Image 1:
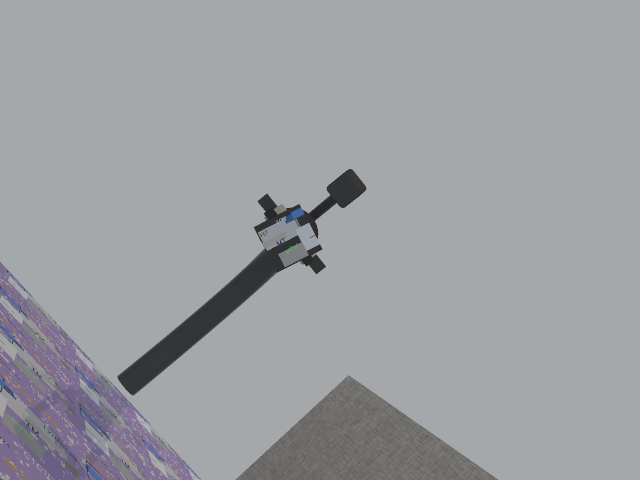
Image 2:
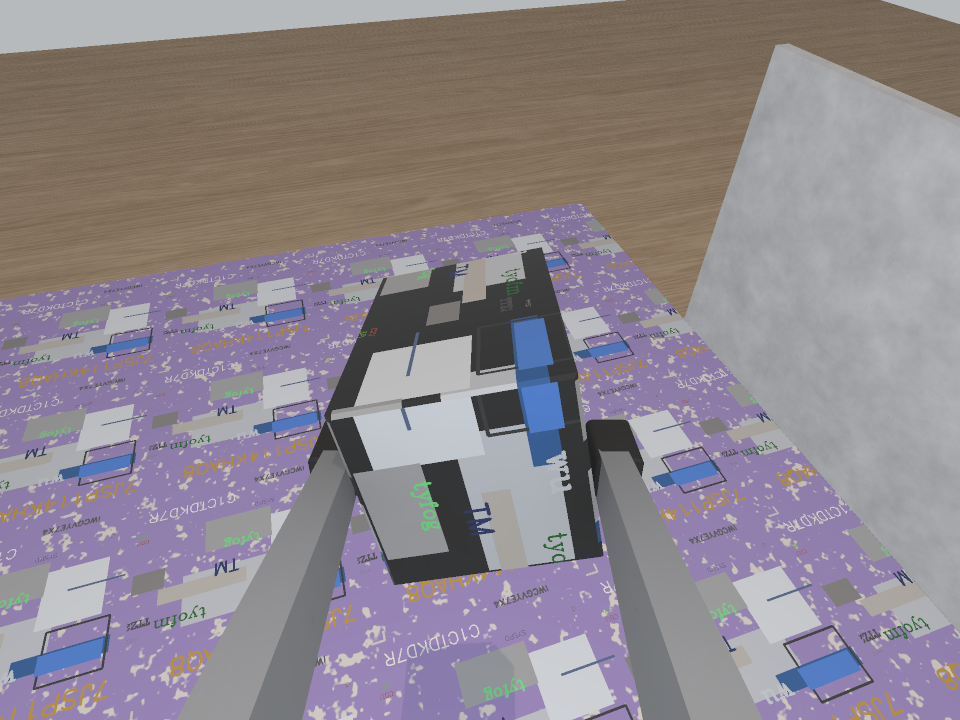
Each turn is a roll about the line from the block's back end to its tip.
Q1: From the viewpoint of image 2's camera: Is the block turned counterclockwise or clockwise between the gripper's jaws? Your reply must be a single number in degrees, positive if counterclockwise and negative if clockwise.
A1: 12
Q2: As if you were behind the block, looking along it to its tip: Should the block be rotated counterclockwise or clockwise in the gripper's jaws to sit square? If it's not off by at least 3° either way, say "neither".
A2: clockwise
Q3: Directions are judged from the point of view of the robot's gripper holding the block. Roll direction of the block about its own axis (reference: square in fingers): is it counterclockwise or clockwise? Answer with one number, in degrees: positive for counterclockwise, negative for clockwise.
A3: 12
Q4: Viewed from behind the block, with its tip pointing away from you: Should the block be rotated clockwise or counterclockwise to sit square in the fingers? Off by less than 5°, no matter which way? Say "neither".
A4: clockwise
